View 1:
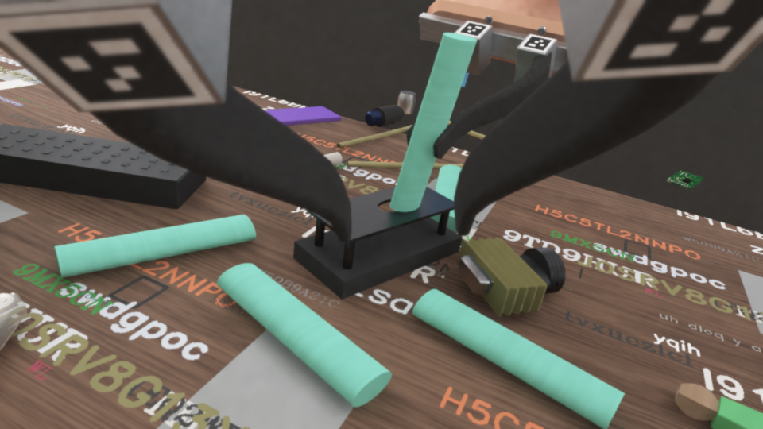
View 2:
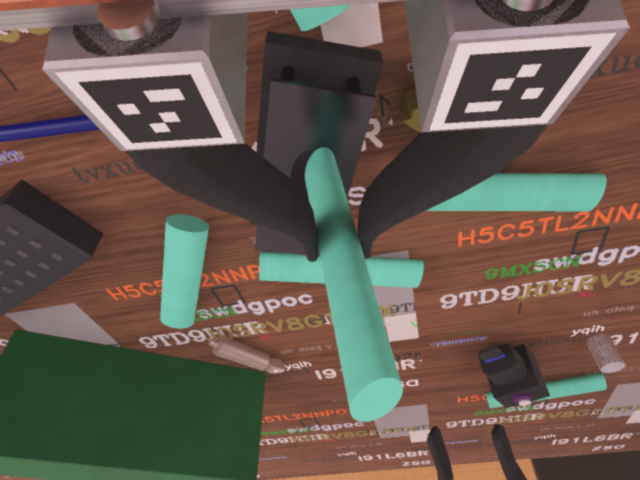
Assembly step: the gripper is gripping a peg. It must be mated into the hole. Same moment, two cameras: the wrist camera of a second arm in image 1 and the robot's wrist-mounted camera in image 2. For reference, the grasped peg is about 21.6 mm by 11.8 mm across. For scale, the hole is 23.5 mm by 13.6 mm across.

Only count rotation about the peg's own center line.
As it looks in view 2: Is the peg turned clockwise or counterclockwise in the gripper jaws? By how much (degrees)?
11.7° clockwise

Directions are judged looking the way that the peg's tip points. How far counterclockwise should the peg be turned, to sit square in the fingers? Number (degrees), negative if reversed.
11.7

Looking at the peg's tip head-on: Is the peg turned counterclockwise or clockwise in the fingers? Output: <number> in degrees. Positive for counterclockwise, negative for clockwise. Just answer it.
11.7
